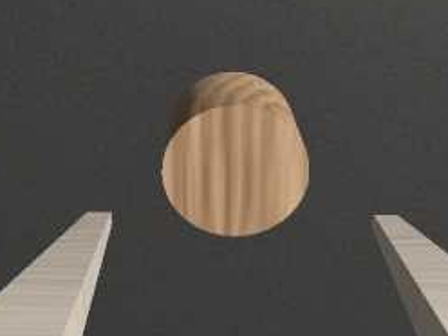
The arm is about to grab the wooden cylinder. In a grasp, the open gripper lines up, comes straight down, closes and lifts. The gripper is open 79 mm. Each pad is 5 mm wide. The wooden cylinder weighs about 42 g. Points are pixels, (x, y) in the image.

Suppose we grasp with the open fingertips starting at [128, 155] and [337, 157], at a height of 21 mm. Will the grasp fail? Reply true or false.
false
